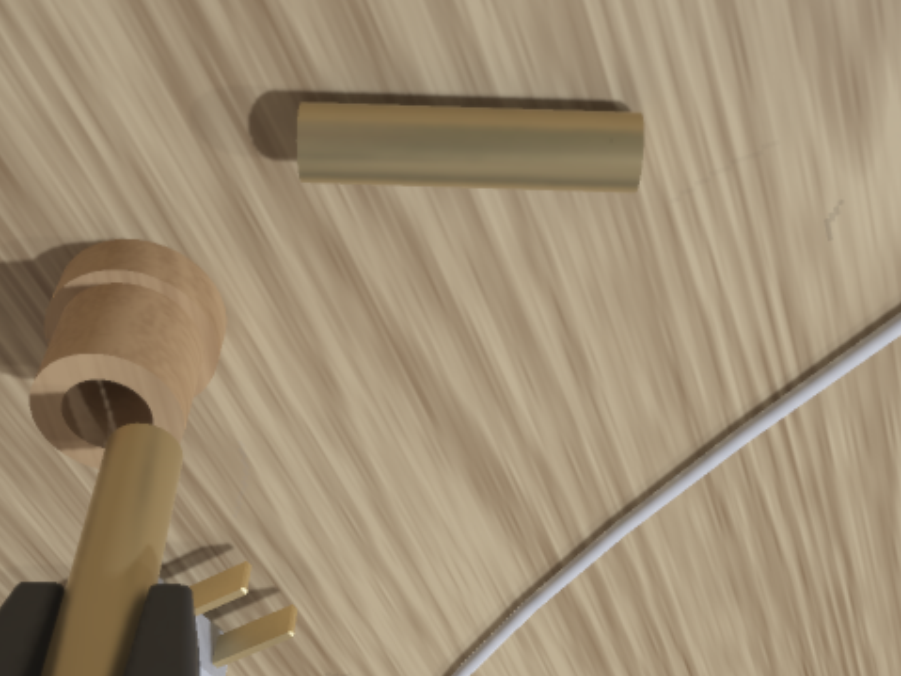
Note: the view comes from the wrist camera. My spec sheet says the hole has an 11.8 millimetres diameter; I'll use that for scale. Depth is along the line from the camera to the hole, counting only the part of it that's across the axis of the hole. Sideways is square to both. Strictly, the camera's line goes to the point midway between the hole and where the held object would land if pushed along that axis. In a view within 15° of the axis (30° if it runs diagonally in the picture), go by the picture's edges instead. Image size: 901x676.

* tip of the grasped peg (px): [144, 453]
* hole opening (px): [107, 415]
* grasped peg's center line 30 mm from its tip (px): [101, 631]
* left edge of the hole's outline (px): [61, 400]
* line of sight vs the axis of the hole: 43 degrees
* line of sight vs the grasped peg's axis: 41 degrees

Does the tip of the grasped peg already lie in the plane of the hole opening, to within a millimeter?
no
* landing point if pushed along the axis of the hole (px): [155, 415]
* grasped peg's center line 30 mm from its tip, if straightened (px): [89, 638]
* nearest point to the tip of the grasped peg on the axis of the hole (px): [94, 453]

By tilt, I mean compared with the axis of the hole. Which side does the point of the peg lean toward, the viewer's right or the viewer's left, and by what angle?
The viewer's left, 2°

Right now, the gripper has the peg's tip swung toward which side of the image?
Left

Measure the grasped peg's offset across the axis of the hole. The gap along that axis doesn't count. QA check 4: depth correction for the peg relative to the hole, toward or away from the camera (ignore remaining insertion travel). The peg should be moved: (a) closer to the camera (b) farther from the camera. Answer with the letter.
b
